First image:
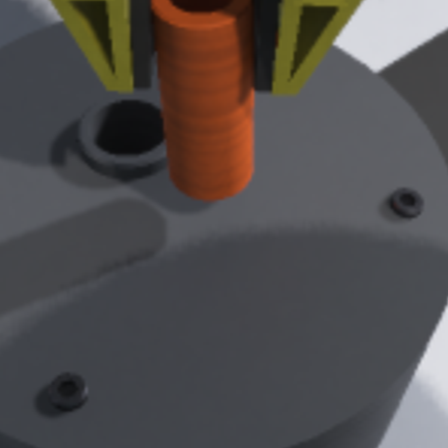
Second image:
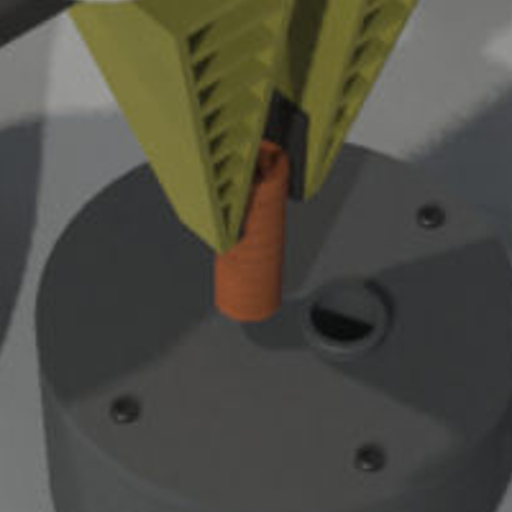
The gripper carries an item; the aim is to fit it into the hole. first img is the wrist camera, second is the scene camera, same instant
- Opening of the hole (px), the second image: (343, 315)
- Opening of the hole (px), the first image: (128, 127)
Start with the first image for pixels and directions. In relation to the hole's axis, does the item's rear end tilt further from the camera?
No
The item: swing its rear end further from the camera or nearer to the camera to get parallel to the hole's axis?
Further
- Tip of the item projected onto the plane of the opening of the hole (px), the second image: (247, 312)
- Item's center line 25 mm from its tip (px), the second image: (252, 184)
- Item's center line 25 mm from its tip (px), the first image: (203, 25)
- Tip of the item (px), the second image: (248, 297)
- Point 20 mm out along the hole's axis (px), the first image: (121, 18)
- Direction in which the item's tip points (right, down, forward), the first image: [0.05, 0.40, 0.92]
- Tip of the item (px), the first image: (210, 167)
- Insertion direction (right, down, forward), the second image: [-0.03, 0.56, 0.83]
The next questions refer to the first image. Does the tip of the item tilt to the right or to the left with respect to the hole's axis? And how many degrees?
Right, 3 deg
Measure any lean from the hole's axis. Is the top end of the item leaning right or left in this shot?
Left.
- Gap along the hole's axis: 4.0 mm
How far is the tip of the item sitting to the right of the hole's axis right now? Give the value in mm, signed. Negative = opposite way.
10.9
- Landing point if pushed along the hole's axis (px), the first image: (209, 187)
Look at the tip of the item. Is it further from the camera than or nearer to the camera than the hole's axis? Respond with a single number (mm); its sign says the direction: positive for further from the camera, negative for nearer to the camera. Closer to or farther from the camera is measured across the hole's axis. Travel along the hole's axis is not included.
-11.5
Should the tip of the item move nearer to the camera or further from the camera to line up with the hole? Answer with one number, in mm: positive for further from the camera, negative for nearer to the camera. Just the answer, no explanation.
11.5
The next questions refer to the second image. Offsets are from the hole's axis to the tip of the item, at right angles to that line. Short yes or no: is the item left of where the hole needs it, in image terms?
Yes
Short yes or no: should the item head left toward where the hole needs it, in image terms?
No
